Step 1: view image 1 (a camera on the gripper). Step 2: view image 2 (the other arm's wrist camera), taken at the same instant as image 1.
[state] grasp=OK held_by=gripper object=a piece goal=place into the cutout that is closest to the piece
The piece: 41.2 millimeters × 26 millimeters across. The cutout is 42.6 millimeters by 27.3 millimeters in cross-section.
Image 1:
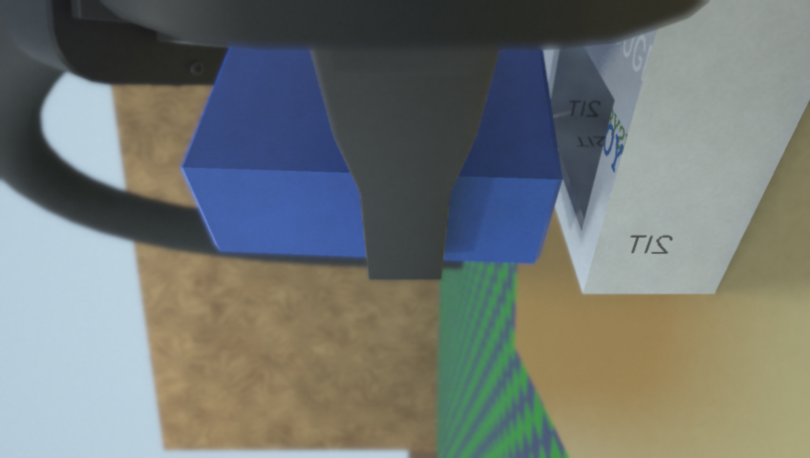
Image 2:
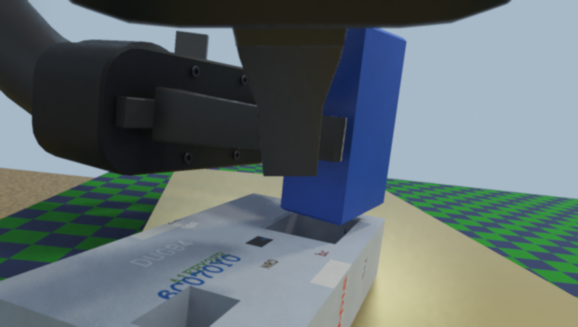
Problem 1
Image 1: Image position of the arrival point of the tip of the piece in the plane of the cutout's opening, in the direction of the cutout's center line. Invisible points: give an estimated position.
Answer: (571, 150)

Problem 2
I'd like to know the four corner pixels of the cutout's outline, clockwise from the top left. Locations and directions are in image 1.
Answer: (561, 13), (612, 102), (581, 224), (543, 119)

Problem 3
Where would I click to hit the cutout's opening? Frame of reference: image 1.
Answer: (570, 112)

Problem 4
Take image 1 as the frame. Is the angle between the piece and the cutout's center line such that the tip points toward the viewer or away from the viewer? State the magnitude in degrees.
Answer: Toward, 2.9 degrees

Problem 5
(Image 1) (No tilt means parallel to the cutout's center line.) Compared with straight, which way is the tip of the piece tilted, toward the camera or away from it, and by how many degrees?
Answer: Toward the camera, 2.9°

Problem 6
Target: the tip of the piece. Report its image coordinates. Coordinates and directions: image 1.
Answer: (541, 150)

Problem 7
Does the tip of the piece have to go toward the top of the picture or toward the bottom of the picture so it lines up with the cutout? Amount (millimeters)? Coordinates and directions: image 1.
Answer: Up, 8.1 mm

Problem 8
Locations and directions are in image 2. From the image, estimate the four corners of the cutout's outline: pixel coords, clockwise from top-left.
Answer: (261, 227), (299, 206), (358, 218), (333, 243)

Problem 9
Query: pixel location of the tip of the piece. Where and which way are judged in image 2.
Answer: (334, 207)

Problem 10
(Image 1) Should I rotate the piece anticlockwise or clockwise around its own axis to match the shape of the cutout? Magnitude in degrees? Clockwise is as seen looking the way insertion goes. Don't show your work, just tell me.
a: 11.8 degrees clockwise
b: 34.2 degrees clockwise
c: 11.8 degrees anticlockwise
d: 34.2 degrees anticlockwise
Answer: c

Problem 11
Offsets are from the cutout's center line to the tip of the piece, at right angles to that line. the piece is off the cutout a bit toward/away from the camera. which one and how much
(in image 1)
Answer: toward, 1.7 mm

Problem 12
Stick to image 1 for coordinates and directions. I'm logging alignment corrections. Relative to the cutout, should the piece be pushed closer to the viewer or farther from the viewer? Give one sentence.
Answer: It should be pushed farther from the viewer.

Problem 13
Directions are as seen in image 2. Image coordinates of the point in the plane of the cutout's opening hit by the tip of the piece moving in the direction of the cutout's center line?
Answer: (332, 222)

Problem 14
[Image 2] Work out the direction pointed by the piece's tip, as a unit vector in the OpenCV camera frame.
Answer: [-0.10, 0.98, 0.19]

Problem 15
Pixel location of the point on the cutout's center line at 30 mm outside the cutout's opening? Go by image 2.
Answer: (323, 148)

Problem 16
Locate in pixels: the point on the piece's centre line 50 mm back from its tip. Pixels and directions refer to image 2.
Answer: (349, 82)

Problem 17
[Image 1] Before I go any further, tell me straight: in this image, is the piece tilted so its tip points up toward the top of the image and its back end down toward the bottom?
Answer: No

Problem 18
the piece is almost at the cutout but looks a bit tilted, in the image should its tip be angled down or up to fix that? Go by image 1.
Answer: its tip should be angled up.

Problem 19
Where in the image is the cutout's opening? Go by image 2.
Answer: (314, 222)

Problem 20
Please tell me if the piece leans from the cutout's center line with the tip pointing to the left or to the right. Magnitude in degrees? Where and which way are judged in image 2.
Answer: Right, 0.7 degrees
